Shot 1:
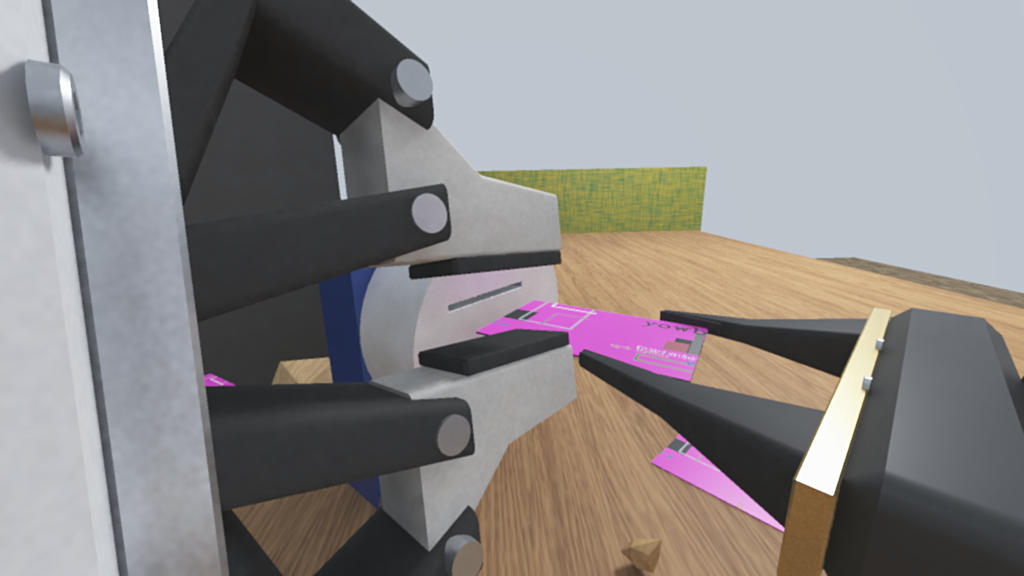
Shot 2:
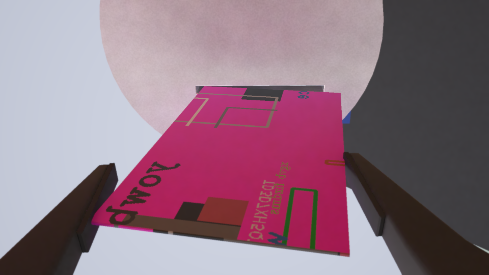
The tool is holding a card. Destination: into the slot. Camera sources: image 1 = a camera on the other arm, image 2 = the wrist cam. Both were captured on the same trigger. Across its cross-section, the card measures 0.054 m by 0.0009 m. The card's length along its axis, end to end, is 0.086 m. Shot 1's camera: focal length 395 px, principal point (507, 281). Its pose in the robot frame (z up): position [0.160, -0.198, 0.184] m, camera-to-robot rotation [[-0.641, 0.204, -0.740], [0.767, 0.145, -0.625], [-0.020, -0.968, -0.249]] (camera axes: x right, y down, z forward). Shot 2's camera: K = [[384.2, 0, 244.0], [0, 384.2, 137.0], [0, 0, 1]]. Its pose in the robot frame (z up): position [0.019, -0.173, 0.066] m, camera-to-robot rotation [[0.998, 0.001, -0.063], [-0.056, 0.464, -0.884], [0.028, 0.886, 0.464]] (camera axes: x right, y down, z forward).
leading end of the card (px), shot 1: (508, 314)
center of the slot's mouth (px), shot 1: (488, 295)
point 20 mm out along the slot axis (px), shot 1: (519, 301)
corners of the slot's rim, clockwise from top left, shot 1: (448, 305), (521, 281), (522, 286), (448, 312)
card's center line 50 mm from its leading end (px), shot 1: (607, 334)
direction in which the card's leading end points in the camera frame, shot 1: [-0.85, -0.12, 0.51]
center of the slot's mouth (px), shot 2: (259, 89)
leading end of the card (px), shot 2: (270, 90)
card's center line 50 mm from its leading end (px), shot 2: (245, 151)
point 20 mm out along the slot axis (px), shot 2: (258, 107)
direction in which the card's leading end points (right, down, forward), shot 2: [0.20, -0.45, 0.87]
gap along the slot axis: 16.8 mm
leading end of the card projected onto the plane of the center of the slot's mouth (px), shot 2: (270, 76)
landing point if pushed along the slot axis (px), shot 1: (483, 308)

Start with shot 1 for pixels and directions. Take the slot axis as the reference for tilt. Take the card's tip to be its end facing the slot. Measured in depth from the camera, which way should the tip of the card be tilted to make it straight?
Away from the camera

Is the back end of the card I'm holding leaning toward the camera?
No.

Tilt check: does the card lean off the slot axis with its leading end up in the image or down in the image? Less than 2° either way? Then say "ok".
down
